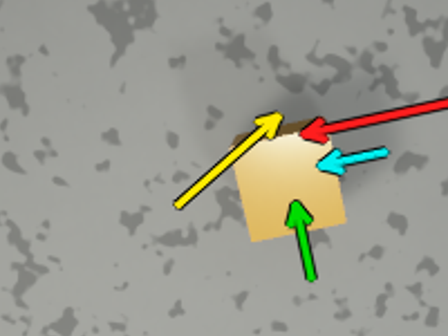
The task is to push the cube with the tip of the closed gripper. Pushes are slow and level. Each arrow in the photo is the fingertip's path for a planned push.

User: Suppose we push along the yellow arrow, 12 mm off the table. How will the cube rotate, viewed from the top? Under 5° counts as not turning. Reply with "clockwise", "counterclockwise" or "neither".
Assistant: clockwise
